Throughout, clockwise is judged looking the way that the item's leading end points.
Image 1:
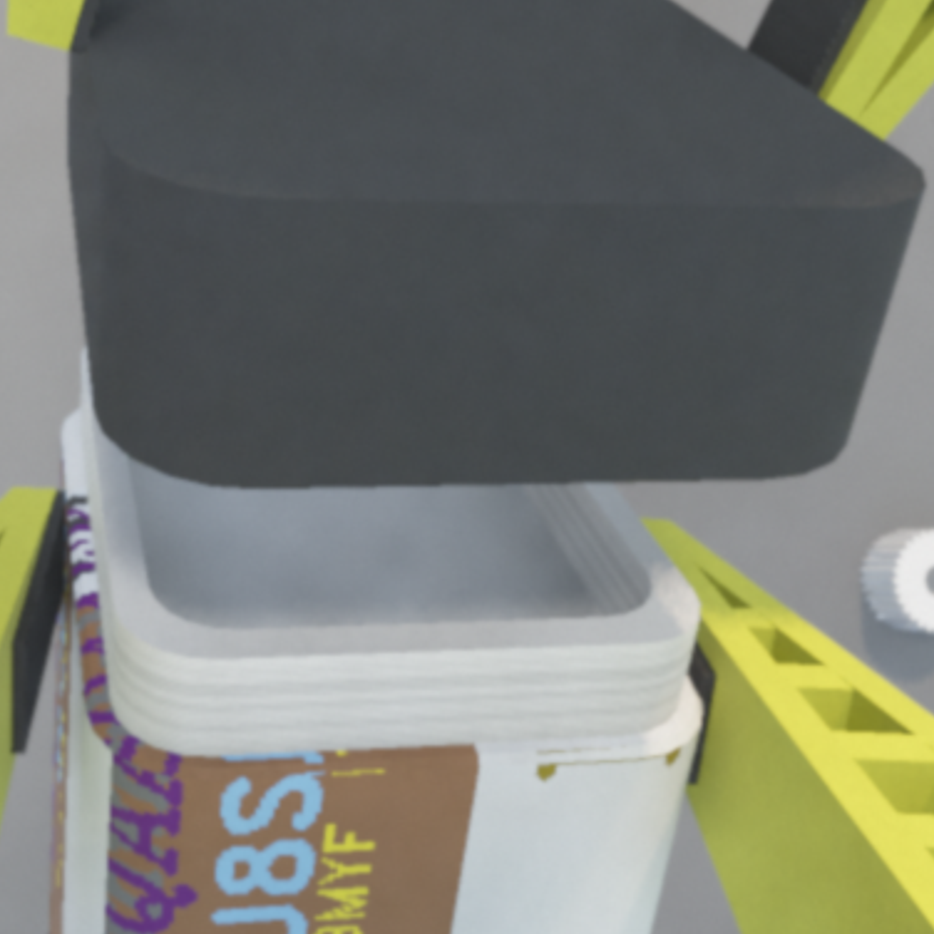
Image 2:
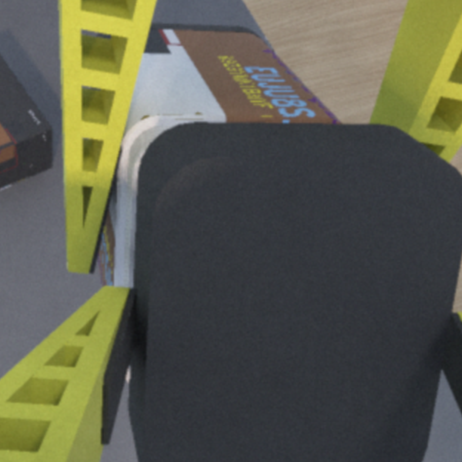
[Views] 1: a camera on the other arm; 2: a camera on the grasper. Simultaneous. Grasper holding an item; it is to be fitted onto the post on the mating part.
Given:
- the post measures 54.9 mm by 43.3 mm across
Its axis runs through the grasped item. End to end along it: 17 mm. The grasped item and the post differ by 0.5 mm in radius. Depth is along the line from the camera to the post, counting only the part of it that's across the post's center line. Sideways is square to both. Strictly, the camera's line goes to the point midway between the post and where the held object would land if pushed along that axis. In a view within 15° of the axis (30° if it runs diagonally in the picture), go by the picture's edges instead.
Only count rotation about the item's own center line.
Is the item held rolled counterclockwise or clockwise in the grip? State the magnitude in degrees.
0 deg
